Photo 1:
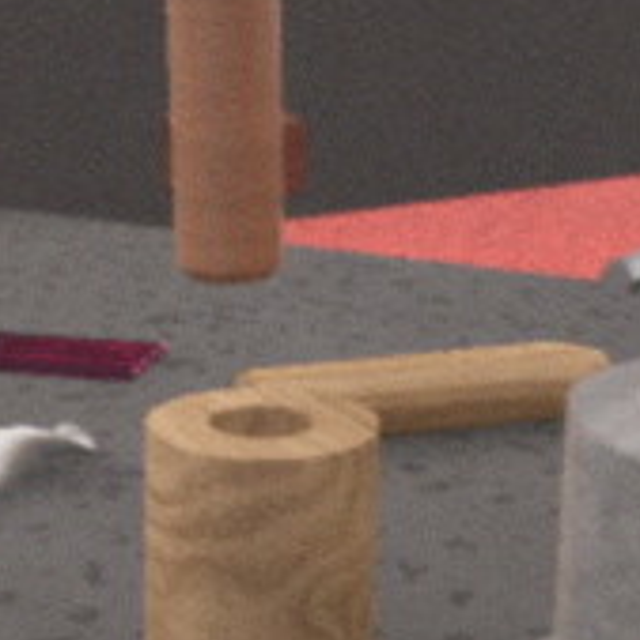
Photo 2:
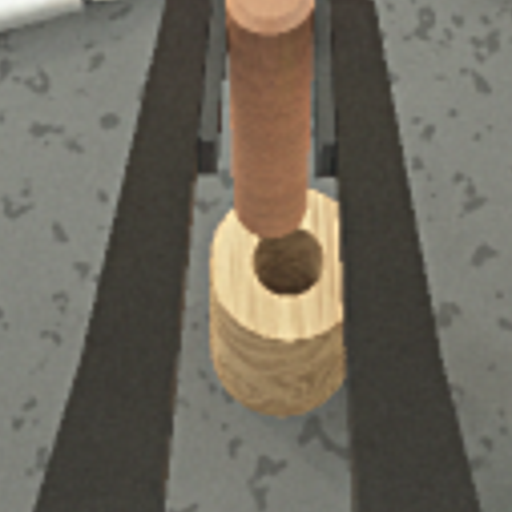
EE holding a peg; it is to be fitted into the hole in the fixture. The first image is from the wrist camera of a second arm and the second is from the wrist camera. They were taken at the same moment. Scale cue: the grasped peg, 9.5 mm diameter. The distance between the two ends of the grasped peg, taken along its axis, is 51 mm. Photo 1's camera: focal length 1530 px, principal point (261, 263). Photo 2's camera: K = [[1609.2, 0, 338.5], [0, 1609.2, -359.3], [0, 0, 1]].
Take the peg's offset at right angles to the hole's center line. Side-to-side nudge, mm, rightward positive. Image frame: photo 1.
3 mm
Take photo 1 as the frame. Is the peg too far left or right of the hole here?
left
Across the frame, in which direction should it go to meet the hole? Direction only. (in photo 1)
right
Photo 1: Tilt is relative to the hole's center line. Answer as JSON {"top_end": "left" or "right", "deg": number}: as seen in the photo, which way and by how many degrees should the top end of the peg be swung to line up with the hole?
{"top_end": "right", "deg": 2}
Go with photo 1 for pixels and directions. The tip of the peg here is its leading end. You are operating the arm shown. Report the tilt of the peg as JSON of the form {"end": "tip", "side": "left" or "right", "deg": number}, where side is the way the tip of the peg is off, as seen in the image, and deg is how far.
{"end": "tip", "side": "right", "deg": 2}
